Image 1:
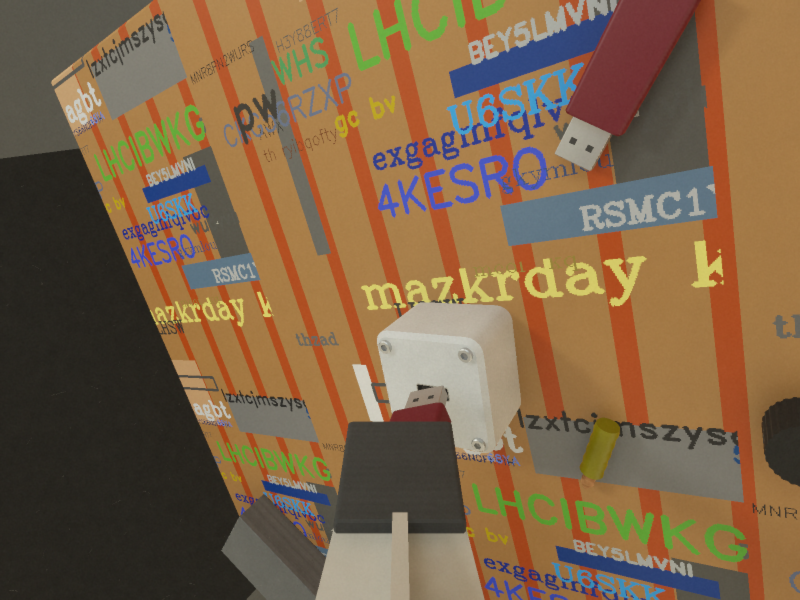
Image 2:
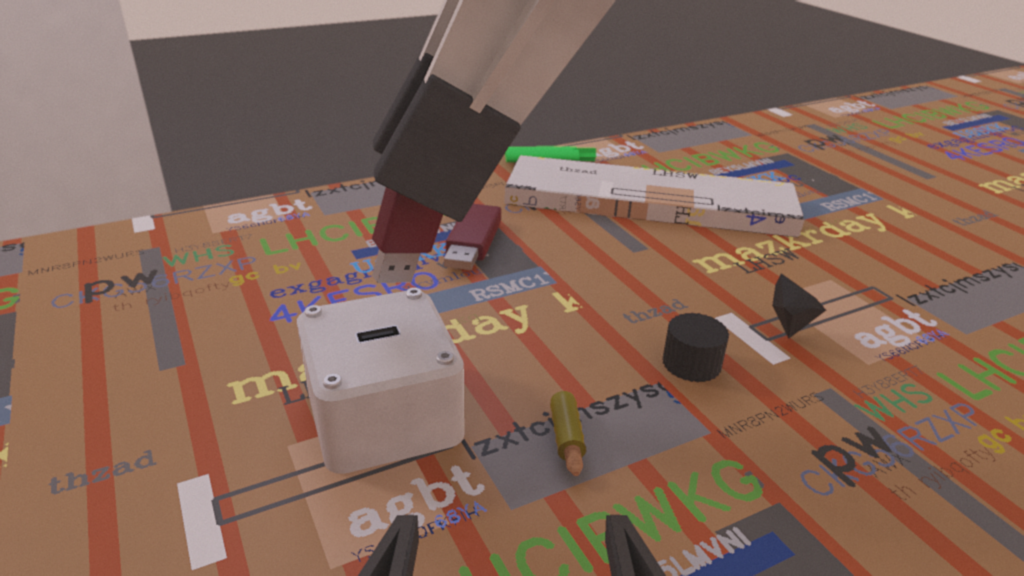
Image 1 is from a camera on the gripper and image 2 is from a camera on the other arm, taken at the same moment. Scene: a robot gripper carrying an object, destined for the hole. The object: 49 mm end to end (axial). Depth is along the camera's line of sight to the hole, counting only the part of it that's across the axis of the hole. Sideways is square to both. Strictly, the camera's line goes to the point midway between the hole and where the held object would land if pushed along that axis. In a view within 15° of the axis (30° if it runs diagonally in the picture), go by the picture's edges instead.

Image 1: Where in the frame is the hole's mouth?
(432, 392)
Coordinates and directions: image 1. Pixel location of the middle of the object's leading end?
(429, 393)
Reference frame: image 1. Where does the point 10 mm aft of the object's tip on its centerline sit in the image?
(423, 412)
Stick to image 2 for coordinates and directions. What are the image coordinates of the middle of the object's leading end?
(391, 279)
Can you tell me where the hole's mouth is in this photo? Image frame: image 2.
(378, 334)
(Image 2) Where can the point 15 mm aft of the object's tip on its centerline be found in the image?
(404, 237)
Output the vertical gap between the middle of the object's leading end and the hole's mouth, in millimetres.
13.4
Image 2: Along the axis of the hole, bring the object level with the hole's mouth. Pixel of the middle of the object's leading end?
(394, 314)
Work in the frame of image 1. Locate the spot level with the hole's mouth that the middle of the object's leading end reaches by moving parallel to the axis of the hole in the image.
(446, 374)
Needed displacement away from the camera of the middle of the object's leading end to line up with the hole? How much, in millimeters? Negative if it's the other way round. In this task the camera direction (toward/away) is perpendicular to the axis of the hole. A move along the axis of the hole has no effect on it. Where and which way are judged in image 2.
-9.7
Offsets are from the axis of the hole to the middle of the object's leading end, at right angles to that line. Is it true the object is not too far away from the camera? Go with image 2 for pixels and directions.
No
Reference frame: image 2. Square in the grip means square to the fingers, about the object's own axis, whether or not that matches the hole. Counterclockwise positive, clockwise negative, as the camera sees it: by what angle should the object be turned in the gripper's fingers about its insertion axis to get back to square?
-22.5°
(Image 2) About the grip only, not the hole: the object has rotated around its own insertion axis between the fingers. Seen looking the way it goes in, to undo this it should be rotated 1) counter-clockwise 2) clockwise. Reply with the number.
2
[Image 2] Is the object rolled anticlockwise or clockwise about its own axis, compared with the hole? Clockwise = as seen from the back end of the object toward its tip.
anticlockwise
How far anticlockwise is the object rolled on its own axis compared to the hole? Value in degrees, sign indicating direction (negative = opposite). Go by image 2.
11.0
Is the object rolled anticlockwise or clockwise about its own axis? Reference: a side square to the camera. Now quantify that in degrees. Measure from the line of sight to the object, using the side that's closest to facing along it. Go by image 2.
32.6° anticlockwise
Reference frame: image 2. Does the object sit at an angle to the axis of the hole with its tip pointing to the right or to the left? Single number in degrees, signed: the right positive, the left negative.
-17.4
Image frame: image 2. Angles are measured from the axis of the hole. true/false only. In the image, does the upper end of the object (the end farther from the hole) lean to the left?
false
